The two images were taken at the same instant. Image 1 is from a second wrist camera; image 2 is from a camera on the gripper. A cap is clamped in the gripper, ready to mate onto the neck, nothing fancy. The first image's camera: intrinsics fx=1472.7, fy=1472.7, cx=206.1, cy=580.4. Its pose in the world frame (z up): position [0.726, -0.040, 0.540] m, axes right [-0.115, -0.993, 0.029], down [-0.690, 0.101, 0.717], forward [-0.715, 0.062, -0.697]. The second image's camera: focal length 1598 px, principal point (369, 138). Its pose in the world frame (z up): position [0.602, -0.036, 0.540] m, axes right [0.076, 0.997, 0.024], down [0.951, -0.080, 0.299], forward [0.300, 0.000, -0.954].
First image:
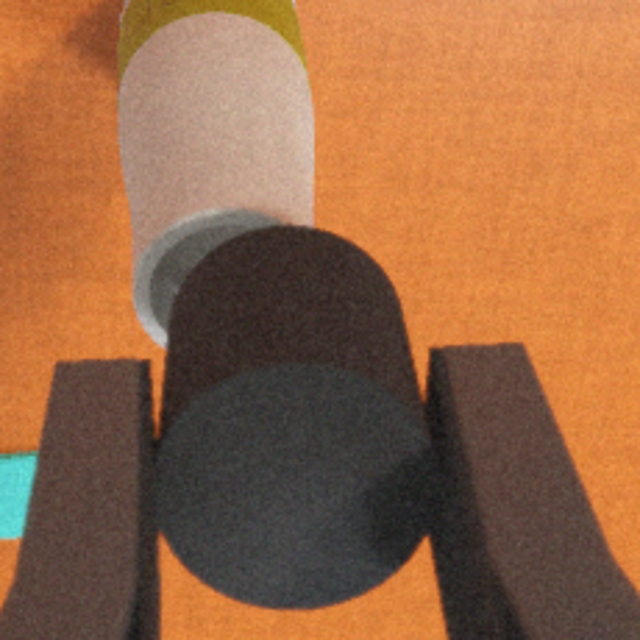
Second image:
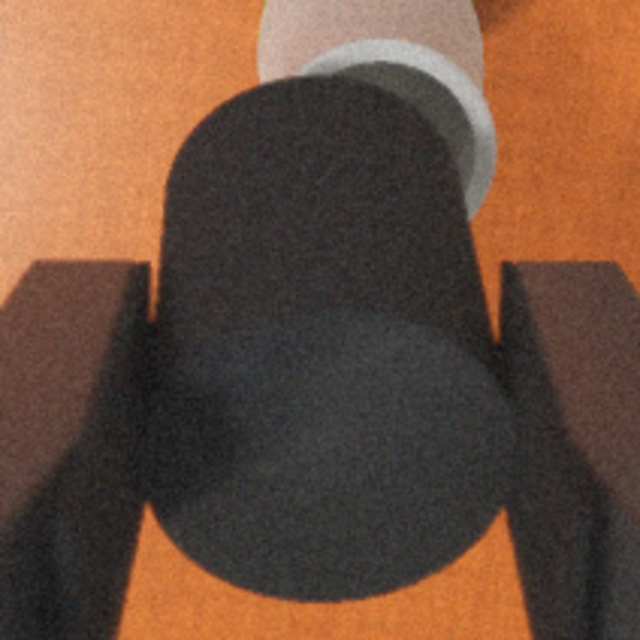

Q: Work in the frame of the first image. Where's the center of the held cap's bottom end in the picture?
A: (285, 338)
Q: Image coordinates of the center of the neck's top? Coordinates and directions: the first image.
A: (226, 293)
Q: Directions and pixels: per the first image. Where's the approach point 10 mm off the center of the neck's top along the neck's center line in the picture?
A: (231, 355)
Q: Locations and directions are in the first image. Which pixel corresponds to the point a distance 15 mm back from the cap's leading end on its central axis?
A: (290, 411)
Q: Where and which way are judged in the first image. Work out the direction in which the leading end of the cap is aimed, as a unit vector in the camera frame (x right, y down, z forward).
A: [0.02, -0.56, 0.83]
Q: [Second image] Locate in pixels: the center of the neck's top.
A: (380, 154)
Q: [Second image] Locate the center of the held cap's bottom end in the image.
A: (313, 206)
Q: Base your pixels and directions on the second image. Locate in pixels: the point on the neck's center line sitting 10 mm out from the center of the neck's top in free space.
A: (384, 196)
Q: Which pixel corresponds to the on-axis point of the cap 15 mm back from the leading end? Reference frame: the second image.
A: (321, 326)
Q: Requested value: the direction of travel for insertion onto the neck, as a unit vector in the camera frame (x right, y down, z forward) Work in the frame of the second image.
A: [-0.02, -0.30, 0.95]
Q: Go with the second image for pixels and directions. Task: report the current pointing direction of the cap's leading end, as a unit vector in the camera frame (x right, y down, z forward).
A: [-0.06, -0.49, 0.87]
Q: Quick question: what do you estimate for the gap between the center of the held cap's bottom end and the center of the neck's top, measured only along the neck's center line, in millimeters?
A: 9 mm
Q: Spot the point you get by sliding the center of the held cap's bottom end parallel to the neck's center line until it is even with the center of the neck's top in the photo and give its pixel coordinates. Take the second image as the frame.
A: (314, 167)
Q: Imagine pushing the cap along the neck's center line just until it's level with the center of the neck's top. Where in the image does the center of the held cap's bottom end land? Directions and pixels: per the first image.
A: (279, 282)
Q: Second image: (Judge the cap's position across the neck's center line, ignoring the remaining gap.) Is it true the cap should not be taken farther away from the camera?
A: Yes
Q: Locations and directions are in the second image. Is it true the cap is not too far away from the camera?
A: No
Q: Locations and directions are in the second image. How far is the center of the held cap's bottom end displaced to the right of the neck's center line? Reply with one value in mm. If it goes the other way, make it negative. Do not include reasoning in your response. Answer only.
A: -5
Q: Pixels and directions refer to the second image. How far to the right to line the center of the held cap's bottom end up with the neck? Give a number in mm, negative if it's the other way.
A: 5
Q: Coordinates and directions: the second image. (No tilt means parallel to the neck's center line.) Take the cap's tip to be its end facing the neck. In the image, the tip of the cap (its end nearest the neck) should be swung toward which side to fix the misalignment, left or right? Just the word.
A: right
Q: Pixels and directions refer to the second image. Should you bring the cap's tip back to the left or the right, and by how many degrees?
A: The right, 2°
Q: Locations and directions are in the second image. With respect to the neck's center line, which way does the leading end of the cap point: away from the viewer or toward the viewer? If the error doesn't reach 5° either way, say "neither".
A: toward
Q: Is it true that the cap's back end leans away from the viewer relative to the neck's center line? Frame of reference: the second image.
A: yes
